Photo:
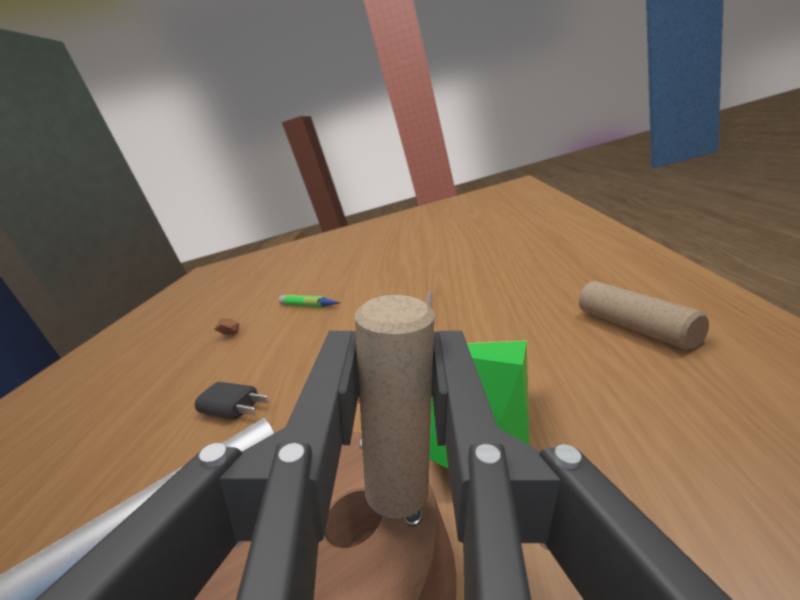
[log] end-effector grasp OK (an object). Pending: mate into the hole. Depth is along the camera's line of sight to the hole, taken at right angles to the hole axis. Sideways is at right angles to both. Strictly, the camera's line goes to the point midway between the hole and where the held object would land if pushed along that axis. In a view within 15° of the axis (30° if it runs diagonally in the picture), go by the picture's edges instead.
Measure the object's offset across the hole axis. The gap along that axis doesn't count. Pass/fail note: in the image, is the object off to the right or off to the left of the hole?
Off to the right

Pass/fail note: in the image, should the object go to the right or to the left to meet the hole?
To the left

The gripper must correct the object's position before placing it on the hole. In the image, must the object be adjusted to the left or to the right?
To the left

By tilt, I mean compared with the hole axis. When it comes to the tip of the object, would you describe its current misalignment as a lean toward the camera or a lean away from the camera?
Away

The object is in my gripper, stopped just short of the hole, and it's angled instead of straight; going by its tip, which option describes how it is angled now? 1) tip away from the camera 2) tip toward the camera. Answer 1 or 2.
1

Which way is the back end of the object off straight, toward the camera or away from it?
Toward the camera, by 6.8°.

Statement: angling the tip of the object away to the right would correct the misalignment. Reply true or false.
true
